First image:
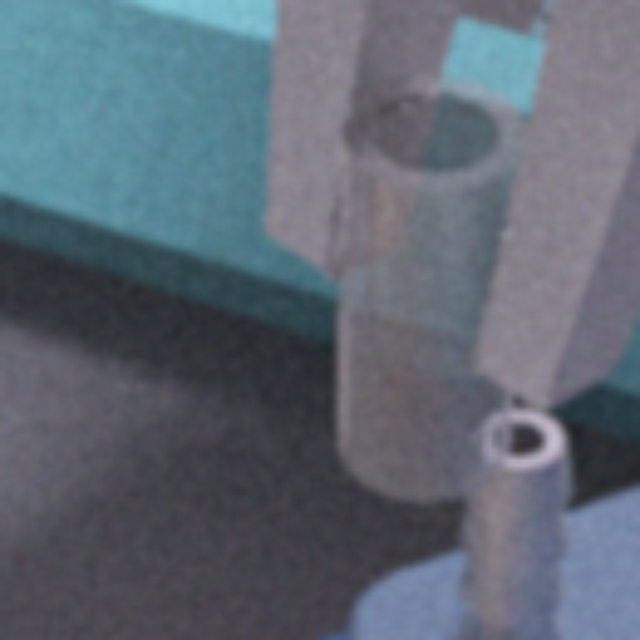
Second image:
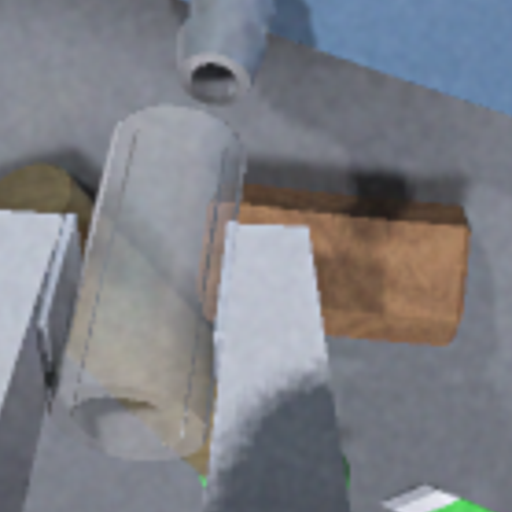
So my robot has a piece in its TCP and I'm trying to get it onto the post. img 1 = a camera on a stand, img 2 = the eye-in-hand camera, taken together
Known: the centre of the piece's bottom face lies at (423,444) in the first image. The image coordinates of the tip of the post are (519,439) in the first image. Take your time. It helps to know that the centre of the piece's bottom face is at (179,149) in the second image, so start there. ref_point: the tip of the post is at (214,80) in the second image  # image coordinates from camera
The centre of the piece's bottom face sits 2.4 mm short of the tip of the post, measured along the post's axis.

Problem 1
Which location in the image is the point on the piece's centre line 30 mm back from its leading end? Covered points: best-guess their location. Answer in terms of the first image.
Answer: (434,148)
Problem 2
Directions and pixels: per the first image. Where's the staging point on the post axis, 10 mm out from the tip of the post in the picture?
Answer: (523,342)
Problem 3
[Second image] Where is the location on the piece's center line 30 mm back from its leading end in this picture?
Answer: (129,409)
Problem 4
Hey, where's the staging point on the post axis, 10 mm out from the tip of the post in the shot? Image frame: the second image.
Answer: (195,155)
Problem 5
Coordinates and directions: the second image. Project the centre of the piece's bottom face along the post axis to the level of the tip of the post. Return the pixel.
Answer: (183,131)
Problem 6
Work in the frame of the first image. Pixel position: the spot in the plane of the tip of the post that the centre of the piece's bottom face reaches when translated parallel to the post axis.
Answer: (423,467)
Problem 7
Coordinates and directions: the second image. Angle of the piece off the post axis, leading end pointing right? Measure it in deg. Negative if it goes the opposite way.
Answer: -3
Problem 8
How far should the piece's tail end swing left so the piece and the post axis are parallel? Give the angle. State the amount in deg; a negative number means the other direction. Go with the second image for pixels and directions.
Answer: +3
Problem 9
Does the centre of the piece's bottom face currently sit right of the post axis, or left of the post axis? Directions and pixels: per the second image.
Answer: Left
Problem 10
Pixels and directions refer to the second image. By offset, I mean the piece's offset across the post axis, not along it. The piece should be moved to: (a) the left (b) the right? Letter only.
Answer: b
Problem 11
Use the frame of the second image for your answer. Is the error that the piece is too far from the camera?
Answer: Yes
